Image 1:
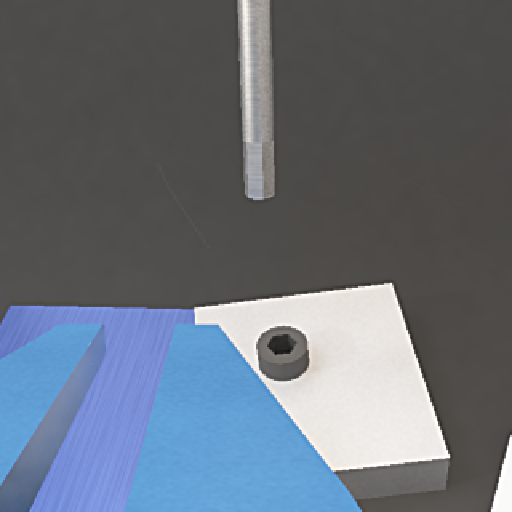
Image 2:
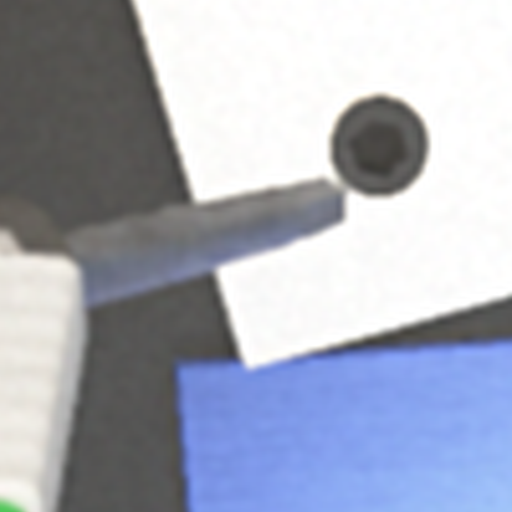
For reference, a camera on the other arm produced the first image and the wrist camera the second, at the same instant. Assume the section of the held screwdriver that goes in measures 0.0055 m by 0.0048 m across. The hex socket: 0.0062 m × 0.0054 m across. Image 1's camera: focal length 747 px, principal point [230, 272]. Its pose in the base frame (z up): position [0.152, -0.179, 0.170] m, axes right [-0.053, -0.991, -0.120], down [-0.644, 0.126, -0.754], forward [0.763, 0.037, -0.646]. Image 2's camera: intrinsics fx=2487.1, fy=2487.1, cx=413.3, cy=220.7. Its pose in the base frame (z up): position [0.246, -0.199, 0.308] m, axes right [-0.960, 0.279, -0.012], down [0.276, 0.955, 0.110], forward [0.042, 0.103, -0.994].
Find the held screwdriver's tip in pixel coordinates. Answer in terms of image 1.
[259, 196]
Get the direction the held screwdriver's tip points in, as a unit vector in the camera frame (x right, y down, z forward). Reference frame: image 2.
[0.37, -0.11, 0.92]
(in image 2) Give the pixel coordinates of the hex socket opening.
[379, 148]
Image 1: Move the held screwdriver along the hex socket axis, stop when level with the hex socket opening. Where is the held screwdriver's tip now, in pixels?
[275, 330]
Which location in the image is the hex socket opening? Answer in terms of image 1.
[281, 344]
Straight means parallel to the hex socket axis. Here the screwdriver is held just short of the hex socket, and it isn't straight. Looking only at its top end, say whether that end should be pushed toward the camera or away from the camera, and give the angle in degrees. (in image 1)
Toward the camera, 20°
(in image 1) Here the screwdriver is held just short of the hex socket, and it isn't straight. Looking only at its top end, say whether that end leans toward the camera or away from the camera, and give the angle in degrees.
Away from the camera, 20°
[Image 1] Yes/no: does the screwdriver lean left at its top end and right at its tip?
no
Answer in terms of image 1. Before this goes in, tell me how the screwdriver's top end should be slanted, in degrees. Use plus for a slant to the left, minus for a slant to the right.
+5°
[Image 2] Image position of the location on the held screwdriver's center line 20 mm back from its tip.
[223, 231]
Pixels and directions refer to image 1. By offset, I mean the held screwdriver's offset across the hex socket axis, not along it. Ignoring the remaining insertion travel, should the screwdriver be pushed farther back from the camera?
No.
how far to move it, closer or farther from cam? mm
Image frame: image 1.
closer, 4 mm
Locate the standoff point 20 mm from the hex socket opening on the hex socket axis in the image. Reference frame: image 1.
[273, 269]
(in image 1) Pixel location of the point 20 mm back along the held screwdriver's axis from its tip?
[256, 80]
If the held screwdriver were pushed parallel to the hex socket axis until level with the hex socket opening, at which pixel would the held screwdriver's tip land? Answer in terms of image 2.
[340, 169]
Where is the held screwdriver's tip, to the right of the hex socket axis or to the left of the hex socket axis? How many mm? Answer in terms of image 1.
1 mm left
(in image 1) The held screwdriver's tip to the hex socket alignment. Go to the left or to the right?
right
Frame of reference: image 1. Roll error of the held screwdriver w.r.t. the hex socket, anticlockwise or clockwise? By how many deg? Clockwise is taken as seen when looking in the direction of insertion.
19° clockwise
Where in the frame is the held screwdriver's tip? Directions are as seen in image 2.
[324, 204]
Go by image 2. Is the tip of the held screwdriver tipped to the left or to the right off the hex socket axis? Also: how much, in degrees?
21° right
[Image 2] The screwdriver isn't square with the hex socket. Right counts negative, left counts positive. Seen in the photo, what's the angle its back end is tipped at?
21°
